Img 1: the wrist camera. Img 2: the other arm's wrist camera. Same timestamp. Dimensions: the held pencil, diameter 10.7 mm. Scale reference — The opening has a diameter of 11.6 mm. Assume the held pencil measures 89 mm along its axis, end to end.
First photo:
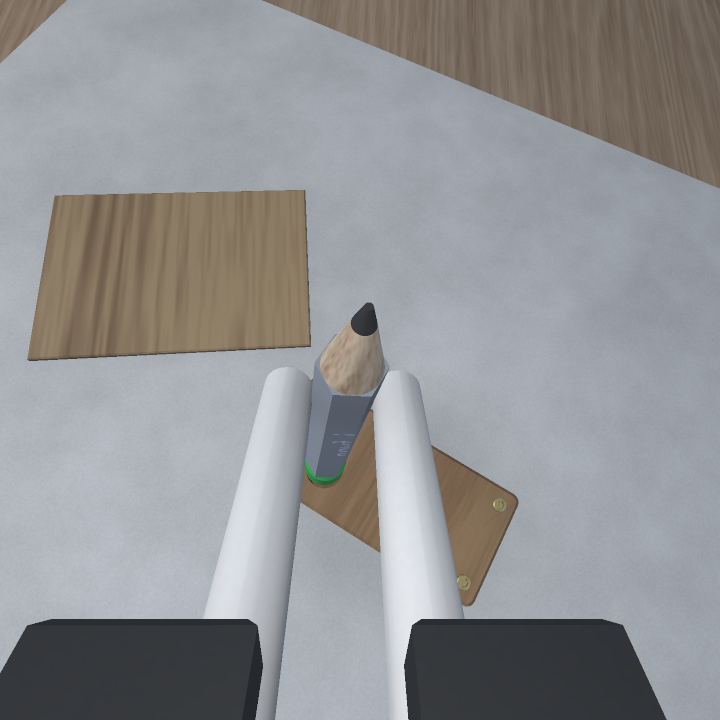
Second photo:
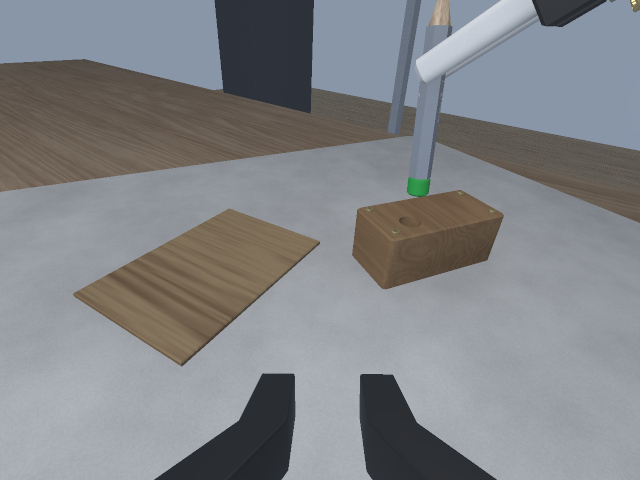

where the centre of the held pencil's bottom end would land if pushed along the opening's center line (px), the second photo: (411, 221)
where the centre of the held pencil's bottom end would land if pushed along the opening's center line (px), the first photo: (325, 470)
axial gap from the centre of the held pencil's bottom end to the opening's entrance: 16.1 mm
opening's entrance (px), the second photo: (410, 221)
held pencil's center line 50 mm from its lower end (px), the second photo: (431, 85)
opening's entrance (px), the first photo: (324, 468)
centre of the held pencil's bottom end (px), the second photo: (417, 194)
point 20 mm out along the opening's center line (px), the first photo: (322, 462)
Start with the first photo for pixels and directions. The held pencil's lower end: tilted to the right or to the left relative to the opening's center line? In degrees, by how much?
left, 4.7°
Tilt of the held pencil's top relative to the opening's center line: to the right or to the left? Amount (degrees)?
right, 4.7°
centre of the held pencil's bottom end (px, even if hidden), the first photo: (324, 466)
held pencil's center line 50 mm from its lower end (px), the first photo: (339, 412)
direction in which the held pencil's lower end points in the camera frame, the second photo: [-0.01, 0.90, 0.43]
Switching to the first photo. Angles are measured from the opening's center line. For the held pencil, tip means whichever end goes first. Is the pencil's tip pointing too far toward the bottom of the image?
Yes
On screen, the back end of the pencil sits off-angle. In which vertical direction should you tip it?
Down
